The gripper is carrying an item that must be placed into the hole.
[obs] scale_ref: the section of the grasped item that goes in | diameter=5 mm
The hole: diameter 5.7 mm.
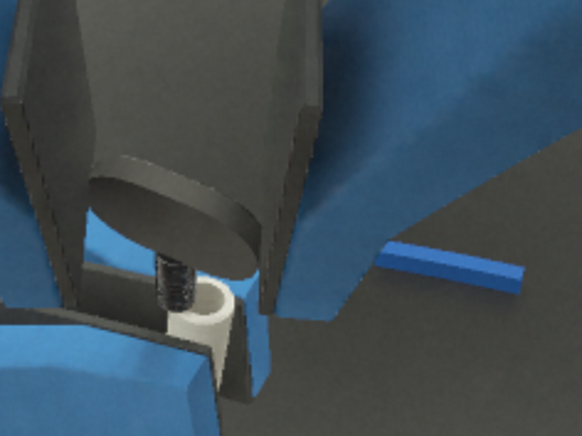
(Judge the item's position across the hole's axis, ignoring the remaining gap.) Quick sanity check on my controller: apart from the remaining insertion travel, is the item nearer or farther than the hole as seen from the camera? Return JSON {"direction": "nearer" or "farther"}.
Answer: {"direction": "nearer"}

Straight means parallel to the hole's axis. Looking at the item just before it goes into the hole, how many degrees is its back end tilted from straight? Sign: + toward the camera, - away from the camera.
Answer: +18°

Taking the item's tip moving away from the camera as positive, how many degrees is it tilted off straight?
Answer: 18°

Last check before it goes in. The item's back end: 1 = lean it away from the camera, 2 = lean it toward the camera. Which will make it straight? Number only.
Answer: 1

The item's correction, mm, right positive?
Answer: 3.3 mm

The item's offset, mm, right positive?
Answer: -3.3 mm

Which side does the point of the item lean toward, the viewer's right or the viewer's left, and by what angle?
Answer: The viewer's right, 2°

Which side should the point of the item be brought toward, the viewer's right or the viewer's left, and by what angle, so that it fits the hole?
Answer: The viewer's left, 2°

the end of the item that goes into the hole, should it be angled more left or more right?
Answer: left
